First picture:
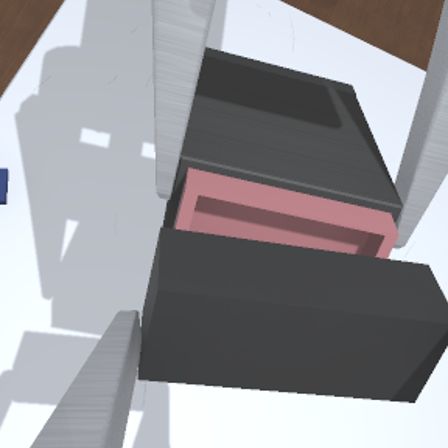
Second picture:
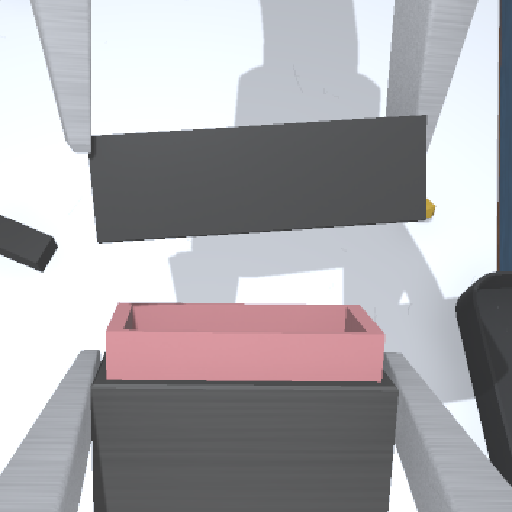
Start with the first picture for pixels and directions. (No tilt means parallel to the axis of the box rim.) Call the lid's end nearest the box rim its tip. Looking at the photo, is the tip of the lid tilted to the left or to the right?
To the left.

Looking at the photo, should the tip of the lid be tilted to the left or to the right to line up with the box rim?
To the right.

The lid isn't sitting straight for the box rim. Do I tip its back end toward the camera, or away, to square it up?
Toward

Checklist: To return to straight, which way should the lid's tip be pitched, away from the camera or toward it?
The tip should be pitched 3° away from the camera.

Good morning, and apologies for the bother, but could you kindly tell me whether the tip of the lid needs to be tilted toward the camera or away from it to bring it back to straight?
Away

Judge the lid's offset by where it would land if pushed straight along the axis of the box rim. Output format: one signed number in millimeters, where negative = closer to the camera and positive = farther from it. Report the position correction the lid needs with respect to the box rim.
2.9

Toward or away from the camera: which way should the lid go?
Away from the camera

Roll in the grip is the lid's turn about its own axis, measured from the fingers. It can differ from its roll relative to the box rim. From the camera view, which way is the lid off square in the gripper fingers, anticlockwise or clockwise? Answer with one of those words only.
clockwise

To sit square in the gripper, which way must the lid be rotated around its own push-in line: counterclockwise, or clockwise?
It must be rotated counterclockwise, by 14 degrees.

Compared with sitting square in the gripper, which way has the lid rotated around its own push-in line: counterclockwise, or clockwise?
It has rotated clockwise, by 14 degrees.

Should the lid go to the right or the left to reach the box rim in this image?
The right
